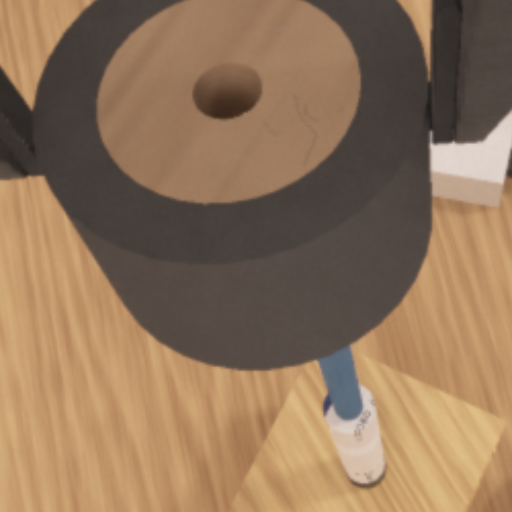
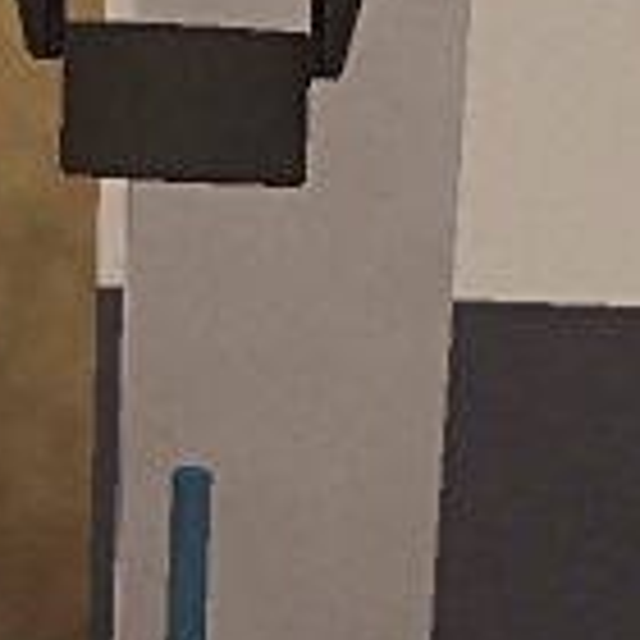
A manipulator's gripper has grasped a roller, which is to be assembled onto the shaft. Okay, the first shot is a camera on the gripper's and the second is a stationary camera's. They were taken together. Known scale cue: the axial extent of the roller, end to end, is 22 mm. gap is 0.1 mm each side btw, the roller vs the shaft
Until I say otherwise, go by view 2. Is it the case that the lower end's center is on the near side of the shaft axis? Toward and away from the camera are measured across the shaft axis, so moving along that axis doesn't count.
Yes
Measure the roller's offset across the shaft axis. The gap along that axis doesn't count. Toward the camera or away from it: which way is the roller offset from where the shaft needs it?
Toward
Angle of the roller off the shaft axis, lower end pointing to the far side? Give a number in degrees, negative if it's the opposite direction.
-9
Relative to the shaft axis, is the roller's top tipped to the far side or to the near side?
Far side
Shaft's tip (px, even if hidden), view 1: (326, 326)
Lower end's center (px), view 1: (268, 225)
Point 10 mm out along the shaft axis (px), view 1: (320, 305)
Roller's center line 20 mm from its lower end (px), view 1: (231, 105)
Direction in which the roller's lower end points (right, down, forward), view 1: [0.09, 0.39, 0.92]
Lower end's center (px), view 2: (183, 180)
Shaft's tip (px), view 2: (191, 470)
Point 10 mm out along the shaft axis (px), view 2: (194, 406)
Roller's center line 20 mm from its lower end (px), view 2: (187, 41)
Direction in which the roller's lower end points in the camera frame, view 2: [-0.05, 0.98, 0.20]
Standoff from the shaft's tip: 44.6 mm
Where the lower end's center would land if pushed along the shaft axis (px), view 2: (172, 473)
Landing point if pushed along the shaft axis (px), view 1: (310, 343)
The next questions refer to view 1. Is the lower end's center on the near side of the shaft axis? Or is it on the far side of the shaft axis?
Near side
